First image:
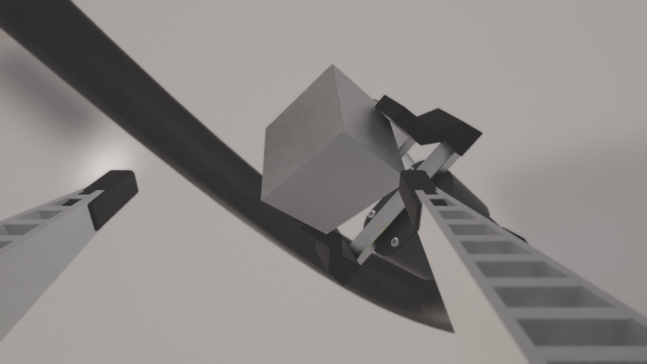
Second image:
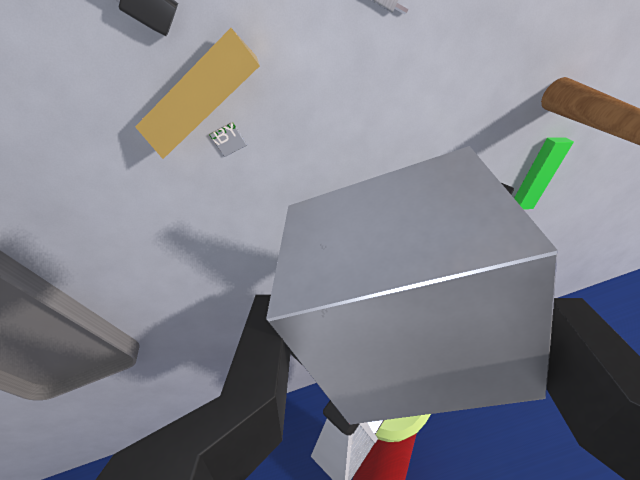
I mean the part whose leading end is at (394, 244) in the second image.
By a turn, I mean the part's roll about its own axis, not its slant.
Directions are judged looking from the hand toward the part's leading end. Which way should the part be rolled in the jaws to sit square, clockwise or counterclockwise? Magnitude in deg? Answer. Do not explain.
22° clockwise

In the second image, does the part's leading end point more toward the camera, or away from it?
away

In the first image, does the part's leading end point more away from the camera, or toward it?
toward
